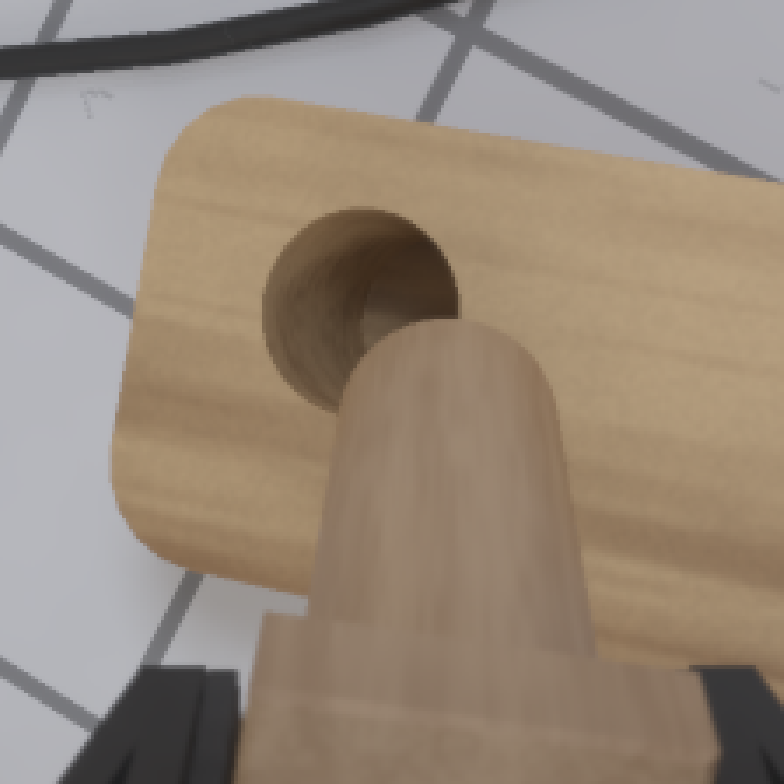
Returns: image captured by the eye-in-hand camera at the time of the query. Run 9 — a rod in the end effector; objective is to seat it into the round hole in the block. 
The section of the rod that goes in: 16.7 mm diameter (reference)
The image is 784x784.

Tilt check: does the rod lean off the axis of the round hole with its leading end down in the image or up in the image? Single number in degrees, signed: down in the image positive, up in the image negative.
-16.1
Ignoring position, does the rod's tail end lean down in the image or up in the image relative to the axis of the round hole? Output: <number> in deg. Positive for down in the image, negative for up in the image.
16.1
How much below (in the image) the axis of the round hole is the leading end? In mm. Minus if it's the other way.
8.4
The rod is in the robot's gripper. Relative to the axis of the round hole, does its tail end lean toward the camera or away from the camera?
toward
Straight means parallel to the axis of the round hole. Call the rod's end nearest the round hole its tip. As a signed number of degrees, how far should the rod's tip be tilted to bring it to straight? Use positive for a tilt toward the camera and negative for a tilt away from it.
+15.9°
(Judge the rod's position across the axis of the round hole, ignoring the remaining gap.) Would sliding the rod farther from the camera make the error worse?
No
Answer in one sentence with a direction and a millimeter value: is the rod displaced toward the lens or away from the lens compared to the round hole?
It is displaced 11.3 mm toward the lens.
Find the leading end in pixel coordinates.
(448, 424)
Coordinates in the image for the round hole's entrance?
(360, 312)
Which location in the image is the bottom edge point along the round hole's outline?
(354, 416)
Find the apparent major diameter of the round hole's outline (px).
209
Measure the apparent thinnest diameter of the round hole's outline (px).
197
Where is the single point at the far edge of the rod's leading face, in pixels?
(339, 426)
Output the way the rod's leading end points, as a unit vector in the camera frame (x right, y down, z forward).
[0.00, -0.35, 0.94]
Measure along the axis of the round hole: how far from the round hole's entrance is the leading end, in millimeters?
11.9 mm
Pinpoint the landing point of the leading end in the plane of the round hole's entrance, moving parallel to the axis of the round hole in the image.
(485, 422)
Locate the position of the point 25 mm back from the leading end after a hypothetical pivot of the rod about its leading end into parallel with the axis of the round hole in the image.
(348, 428)
